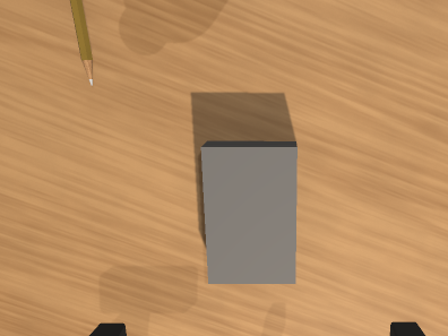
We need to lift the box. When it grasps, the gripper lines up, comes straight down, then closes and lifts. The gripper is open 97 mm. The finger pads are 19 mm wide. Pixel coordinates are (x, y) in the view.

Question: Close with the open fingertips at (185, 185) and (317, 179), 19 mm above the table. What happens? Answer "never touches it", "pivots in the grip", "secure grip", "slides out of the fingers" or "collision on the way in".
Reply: secure grip
